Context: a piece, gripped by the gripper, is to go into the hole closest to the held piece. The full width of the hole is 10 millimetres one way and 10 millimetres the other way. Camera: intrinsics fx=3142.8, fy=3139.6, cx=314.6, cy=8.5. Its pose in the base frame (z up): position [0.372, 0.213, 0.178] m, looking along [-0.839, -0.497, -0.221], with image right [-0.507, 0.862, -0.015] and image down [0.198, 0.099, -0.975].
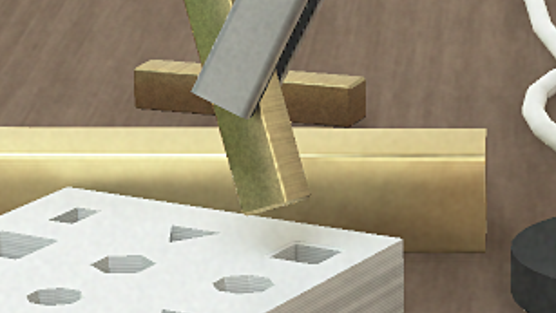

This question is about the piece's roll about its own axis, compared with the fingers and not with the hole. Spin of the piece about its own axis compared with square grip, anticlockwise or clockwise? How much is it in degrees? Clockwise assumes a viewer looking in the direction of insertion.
21° clockwise
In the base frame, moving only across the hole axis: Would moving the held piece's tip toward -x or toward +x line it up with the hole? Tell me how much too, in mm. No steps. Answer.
2 mm -x
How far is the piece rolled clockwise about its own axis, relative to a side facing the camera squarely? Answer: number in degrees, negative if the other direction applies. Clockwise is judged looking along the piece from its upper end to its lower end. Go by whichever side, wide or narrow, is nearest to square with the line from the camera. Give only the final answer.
28
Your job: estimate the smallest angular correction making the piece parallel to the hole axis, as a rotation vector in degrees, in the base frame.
[-21, 6, 0]
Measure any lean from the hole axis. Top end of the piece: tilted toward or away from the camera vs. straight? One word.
away
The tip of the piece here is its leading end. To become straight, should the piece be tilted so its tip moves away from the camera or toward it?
It should be tilted so its tip moves away from the camera.
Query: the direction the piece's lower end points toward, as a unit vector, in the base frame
[0.11, 0.36, -0.93]
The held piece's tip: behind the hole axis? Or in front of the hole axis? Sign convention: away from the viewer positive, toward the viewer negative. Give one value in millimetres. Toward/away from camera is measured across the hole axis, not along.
1
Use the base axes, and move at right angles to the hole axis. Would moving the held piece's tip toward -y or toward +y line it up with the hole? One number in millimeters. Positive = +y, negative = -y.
4
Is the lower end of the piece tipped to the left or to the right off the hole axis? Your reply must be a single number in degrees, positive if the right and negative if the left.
15
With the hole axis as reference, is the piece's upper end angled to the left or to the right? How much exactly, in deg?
15° left
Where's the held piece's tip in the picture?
(277, 207)
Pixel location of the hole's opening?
(305, 252)
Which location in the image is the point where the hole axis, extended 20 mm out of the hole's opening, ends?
(303, 143)
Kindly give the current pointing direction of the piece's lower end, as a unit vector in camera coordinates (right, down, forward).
[0.27, 0.96, -0.06]
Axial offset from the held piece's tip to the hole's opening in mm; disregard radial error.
8 mm
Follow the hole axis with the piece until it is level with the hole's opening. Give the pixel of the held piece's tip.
(278, 251)
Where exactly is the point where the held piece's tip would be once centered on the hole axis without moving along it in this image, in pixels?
(304, 208)
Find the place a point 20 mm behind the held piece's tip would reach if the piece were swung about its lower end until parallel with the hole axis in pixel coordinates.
(275, 97)
